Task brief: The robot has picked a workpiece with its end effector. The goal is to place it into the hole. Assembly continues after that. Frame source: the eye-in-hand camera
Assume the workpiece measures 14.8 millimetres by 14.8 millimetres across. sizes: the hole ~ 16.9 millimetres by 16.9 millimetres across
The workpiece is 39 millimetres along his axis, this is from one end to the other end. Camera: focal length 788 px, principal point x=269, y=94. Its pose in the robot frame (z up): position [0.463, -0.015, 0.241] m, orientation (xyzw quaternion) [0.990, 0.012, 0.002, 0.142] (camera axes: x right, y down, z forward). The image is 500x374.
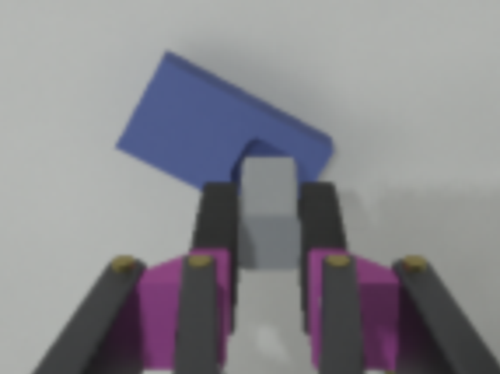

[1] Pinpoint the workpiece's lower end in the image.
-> x=269, y=181

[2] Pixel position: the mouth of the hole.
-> x=262, y=169

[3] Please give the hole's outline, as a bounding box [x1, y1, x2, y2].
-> [225, 134, 299, 203]

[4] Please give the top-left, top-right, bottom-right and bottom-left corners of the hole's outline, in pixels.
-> x=251, y=134, x=299, y=159, x=273, y=203, x=225, y=179

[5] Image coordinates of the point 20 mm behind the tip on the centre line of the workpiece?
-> x=269, y=210

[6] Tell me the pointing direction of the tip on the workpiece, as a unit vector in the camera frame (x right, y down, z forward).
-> [0.00, -0.28, 0.96]

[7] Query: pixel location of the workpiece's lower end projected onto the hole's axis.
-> x=262, y=192

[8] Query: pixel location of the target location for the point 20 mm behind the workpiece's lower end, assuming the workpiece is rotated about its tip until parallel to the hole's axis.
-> x=269, y=210

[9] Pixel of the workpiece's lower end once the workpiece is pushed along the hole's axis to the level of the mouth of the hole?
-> x=269, y=159

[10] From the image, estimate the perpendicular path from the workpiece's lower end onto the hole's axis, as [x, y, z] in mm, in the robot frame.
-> [-1.9, -3.5, 0.0]

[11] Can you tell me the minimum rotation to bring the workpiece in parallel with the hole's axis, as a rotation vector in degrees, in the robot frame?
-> [0, 0, 0]

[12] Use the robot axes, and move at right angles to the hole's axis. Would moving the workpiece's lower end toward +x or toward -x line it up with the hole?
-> -x

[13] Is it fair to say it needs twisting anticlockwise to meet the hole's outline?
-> No

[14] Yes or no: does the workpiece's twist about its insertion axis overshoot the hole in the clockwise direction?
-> No
